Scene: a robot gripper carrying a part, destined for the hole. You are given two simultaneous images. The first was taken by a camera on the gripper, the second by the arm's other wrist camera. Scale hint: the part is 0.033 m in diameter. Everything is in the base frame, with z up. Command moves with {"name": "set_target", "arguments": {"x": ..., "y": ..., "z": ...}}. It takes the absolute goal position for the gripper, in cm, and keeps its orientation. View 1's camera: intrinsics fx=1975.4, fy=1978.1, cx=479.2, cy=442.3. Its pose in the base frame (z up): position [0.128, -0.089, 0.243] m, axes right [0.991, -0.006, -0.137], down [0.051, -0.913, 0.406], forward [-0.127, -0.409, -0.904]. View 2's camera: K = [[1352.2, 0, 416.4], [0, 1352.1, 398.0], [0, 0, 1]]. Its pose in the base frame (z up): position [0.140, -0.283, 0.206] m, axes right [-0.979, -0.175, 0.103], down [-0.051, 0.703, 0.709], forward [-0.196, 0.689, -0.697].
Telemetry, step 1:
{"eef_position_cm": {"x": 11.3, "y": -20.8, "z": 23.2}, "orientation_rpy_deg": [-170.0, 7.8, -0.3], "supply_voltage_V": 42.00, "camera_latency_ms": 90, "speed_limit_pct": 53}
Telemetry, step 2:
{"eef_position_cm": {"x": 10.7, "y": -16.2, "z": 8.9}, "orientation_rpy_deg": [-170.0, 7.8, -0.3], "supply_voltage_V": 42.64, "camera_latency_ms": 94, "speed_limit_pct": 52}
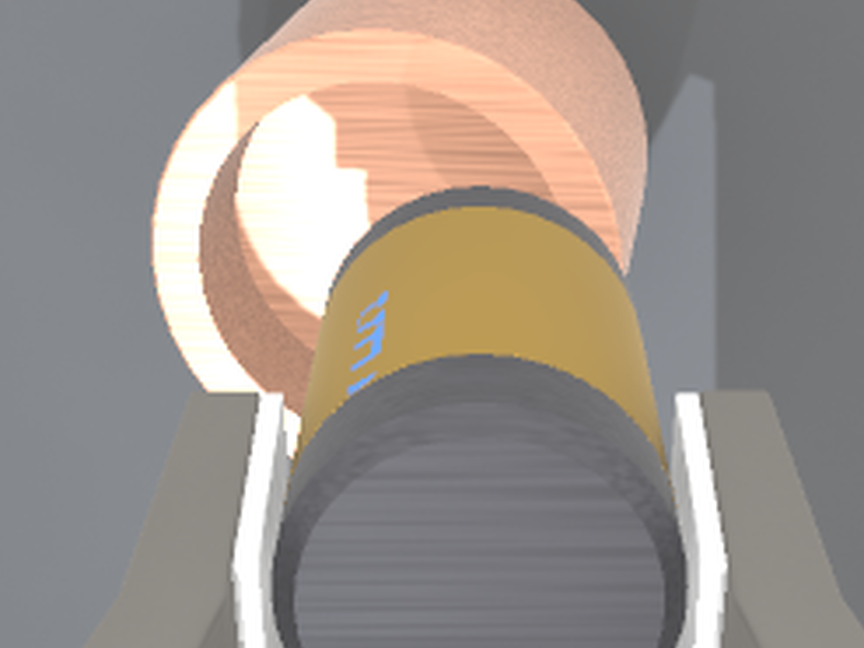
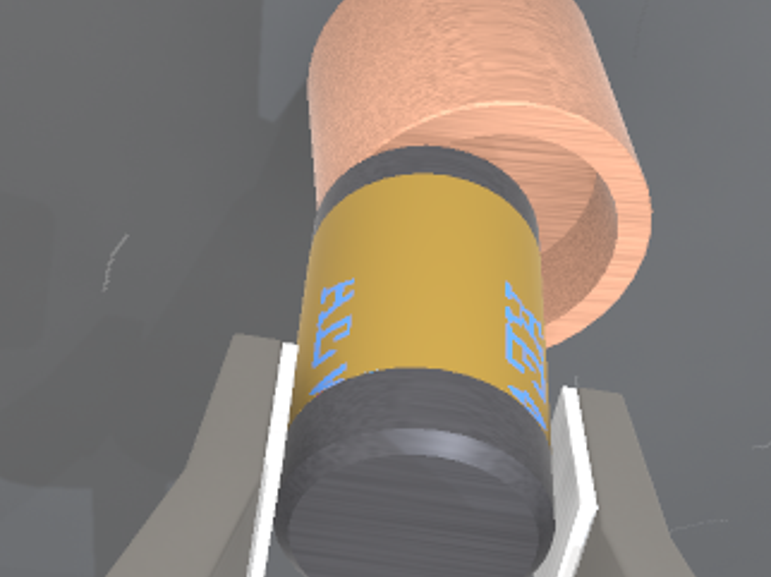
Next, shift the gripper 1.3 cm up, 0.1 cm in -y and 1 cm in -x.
{"name": "set_target", "arguments": {"x": 9.7, "y": -16.3, "z": 10.2}}
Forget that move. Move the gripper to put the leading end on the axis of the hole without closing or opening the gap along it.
{"name": "set_target", "arguments": {"x": 9.6, "y": -15.7, "z": 8.9}}
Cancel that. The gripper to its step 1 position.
{"name": "set_target", "arguments": {"x": 11.3, "y": -20.8, "z": 23.2}}
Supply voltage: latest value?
42.64 V
